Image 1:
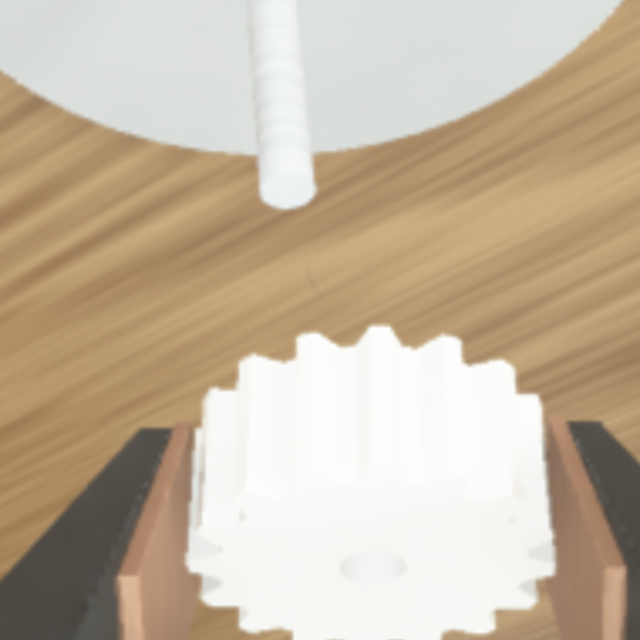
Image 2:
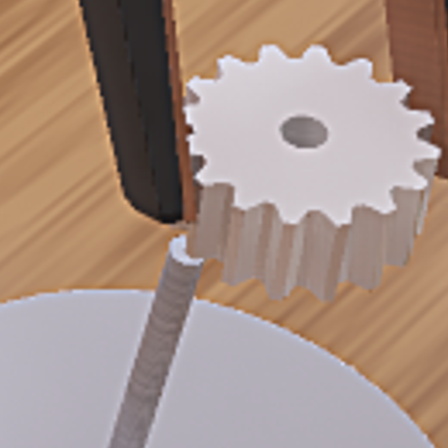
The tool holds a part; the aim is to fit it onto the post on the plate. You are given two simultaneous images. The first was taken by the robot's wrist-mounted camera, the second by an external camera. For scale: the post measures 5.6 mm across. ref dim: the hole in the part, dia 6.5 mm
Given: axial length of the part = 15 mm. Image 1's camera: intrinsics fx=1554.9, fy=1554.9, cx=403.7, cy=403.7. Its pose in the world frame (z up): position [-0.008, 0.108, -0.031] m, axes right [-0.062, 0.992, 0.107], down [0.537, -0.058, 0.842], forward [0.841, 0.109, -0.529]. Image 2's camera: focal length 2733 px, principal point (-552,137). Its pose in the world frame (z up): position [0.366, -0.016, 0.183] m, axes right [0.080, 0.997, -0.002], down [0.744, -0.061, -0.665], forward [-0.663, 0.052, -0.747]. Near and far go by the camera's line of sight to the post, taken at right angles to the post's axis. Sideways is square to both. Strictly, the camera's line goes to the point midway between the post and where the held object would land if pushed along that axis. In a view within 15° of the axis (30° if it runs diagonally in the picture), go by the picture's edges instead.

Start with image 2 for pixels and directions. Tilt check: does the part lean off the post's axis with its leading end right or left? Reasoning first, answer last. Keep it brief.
Leading end at (290,209)
10 mm back along its center line: (299,159)
If it were straight, that would be at (307,162)
The difference has a component of 8.2 px left
At about 7.54 px/mm, that's 8.2 / 7.54 = 1.1 mm
Its rear end leans asin(1.1 / 10) = 6° that way, so its leading end points right
Answer: right
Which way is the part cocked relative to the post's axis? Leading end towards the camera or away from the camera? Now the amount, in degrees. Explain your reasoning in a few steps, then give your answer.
If it were straight, the part would be seen about 43° from end-on
It's seen about 44° from end-on
Its rear end leans 44 - 43 = 1° away from the camera, so its leading end points towards the camera
Answer: towards, 1°
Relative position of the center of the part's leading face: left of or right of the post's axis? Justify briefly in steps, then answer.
Leading end at (290,209), post at (188,250)
Gap along the axis ≈ 22.8 mm
Pushed straight on, it lands at (255,309)
Its miss has a component of 82.1 px right
Scale that way ≈ 6.99 px/mm
Offset = 82.1 / 6.99 = 11.7 mm
Answer: right
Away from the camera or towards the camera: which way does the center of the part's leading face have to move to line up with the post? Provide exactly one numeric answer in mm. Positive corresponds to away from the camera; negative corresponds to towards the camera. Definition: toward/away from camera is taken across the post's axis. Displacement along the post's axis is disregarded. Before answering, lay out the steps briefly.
Image 2: leading end at (290,209), post at (188,250)
Image 1: leading end at (371,437), post at (287,190)
Let g be the gap along the axis, d the offset away from image 2's camera, and s the offset to the right in image 2
s ≈ 11.8 mm
In image 2 it looks 9.7 mm out along the axis: 0.66 g + 0.75 d - 0.02 s = 9.7
In image 1 it looks 25.3 mm out along the axis: 0.76 g - 0.55 d + 0.34 s = 25.3
Solving: g = 23.0 mm, d = -7.0 mm
Answer: 7.0
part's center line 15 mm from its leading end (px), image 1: (373,565)
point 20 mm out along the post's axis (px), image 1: (301,351)
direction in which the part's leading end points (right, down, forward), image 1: [-0.03, -0.80, 0.59]
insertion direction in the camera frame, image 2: [0.00, 0.66, 0.75]
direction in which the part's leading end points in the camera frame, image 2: [0.09, 0.71, 0.70]
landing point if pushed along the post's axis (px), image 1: (351,258)
